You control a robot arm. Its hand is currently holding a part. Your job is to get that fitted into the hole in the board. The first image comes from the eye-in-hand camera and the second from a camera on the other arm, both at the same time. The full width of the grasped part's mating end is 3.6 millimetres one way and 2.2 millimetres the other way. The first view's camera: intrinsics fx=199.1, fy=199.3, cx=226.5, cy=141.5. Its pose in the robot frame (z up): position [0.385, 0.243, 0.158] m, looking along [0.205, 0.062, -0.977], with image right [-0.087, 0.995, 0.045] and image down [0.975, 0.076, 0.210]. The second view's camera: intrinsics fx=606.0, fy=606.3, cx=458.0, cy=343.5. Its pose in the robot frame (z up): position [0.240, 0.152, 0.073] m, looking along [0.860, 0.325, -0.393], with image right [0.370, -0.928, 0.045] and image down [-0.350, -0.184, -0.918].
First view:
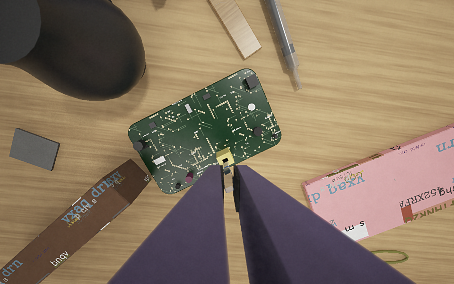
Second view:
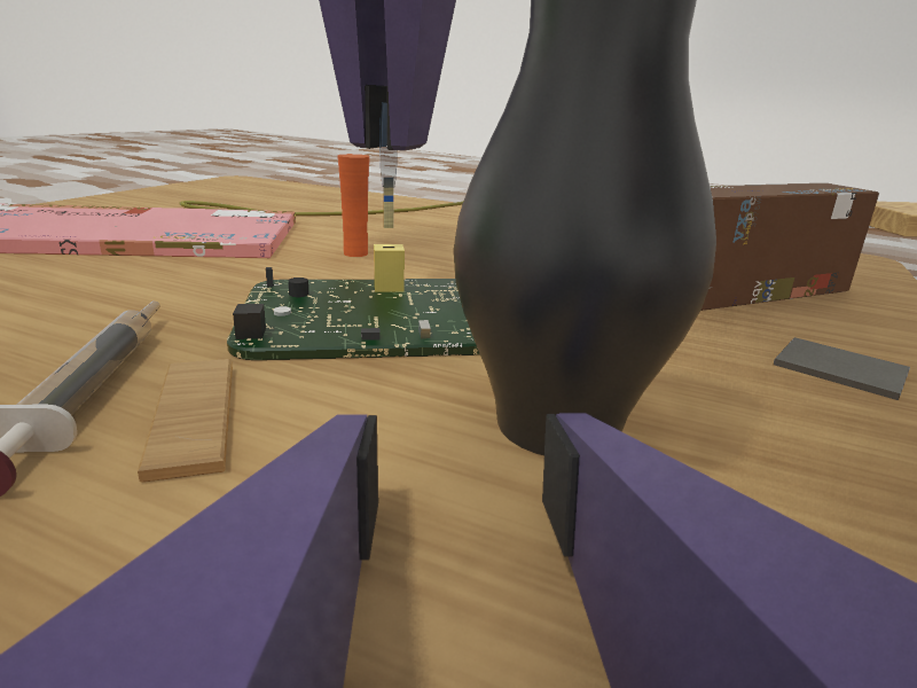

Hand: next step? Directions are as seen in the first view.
It's lined up and straight, so slide it straight in.

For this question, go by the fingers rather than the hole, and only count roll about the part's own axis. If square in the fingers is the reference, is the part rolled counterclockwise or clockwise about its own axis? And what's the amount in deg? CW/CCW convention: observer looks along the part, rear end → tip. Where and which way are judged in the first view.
Can't tell exactly from this view: probably between 15.0° counterclockwise and 65.0° counterclockwise. I'd look again from closer, or from another side.

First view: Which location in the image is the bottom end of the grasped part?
[226, 163]

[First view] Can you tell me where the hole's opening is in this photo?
[225, 160]

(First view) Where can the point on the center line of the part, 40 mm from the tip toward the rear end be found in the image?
[229, 188]

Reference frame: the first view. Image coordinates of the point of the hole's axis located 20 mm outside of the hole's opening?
[226, 169]

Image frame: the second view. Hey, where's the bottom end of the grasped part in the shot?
[388, 227]

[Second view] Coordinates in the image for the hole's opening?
[388, 247]

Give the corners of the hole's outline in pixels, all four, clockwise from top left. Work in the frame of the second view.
[383, 246], [394, 246], [394, 248], [383, 248]

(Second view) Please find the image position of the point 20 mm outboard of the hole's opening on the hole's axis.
[388, 190]

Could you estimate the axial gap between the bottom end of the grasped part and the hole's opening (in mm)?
7 mm

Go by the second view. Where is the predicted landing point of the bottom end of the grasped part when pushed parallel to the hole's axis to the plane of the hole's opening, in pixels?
[388, 247]

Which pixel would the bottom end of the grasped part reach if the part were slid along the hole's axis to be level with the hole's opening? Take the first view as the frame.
[225, 160]
